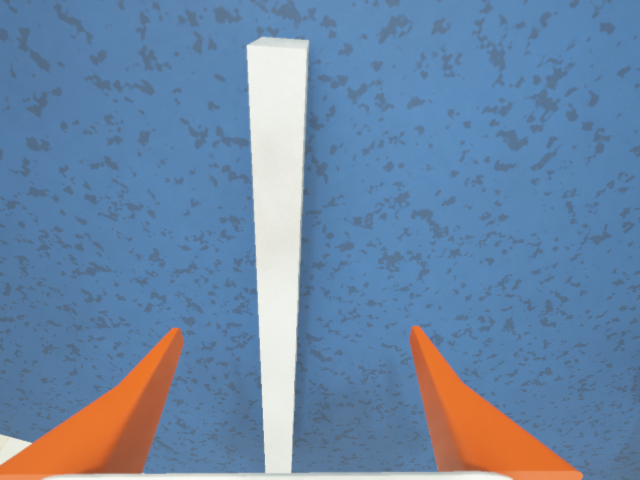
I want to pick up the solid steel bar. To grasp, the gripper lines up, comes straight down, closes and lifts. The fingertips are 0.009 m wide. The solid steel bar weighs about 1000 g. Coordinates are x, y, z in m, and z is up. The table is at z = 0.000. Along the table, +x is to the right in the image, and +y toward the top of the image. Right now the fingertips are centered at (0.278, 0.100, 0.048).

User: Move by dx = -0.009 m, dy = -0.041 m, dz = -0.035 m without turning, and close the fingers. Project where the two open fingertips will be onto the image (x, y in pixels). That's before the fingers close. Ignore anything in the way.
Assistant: (203, 336) and (369, 335)

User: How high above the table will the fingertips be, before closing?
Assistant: 0.013 m

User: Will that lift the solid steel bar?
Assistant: Yes.

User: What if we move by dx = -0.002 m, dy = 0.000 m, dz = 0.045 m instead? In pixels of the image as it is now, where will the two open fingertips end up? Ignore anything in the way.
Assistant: (122, 461) and (439, 458)

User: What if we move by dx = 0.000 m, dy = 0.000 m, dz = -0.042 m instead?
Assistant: (210, 267) and (391, 265)
